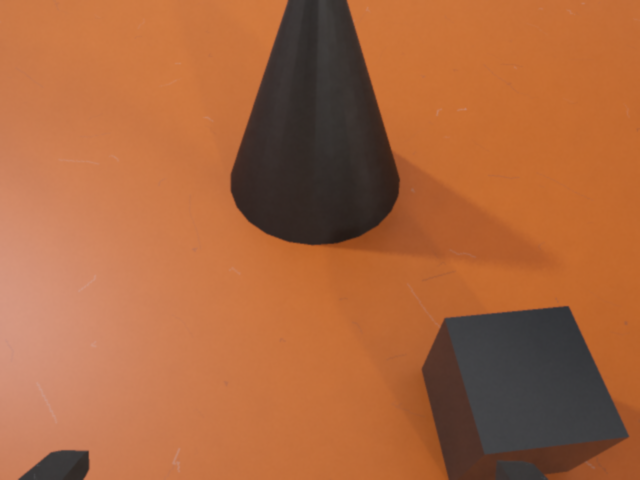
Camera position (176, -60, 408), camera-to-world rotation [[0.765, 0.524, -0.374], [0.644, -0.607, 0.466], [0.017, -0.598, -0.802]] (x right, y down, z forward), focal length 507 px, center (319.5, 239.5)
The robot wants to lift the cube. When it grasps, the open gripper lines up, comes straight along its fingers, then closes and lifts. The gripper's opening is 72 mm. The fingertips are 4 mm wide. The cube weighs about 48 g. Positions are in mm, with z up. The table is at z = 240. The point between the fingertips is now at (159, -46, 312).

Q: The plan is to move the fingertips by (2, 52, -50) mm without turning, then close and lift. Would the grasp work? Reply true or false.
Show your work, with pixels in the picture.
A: Open fingertips: (299, 366) and (537, 372)
Their height above the table: 22 mm
Way in: a finger hits the cube at (573, 412).
Answer: false
